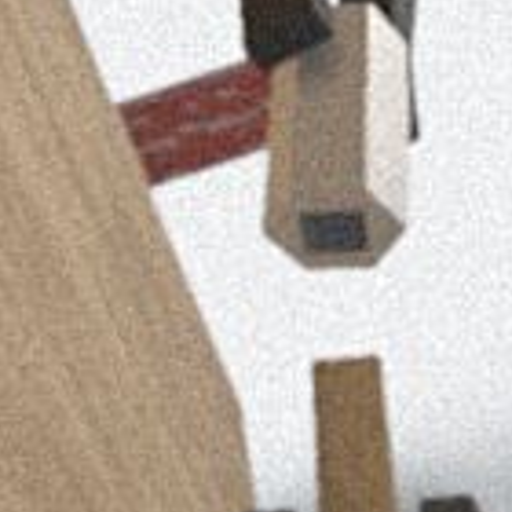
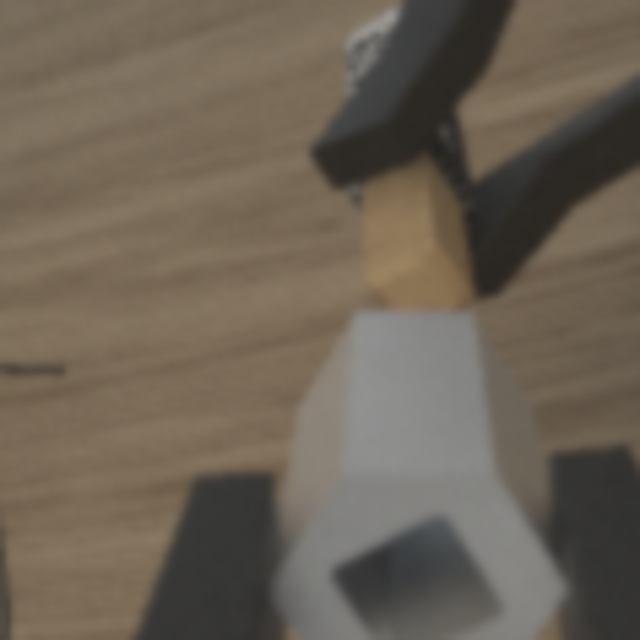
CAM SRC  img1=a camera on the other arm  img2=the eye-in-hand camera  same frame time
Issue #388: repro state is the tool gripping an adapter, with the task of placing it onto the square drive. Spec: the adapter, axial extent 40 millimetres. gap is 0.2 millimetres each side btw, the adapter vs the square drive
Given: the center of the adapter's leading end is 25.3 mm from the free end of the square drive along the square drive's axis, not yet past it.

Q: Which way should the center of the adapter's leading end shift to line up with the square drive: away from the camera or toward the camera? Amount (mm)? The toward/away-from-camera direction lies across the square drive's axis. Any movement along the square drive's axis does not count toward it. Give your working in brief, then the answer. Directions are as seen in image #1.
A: Image #1: leading end at (334, 232), square drive at (346, 369)
Image #2: leading end at (414, 405), square drive at (420, 296)
Let g be the gap along the axis, d the offset away from image #1's camera, and s the offset to the right in image #1
s ≈ -0.2 mm
In image #1 it looks 20.0 mm out along the axis: 0.83 g - 0.56 d = 20.0
In image #2 it looks -1.4 mm across the axis (right is positive): -0.89 d - 0.46 s = -1.4
Solving: g = 25.2 mm, d = 1.7 mm
Answer: toward, 1.7 mm
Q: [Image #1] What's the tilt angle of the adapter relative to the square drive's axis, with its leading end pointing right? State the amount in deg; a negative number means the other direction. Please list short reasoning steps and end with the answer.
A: Leading end at (334, 232)
30 mm back along its center line: (339, 90)
If it were straight, that would be at (322, 95)
The difference has a component of 17.4 px right
At about 6.07 px/mm, that's 17.4 / 6.07 = 2.9 mm
Its tail end leans asin(2.9 / 30) = 6° that way, so its leading end points left
Answer: -6
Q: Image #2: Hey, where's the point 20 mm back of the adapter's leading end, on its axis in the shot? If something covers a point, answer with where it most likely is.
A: (416, 486)
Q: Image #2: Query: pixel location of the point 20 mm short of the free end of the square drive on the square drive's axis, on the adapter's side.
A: (426, 372)
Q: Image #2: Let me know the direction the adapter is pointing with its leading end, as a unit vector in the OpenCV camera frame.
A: [0.08, -0.05, 1.00]
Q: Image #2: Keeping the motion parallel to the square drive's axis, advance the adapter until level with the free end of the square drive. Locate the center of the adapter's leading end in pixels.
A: (408, 306)
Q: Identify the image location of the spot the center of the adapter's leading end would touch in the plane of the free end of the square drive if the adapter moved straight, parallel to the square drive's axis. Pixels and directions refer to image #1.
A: (345, 376)
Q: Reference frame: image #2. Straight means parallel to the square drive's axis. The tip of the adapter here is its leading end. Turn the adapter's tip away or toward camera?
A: toward
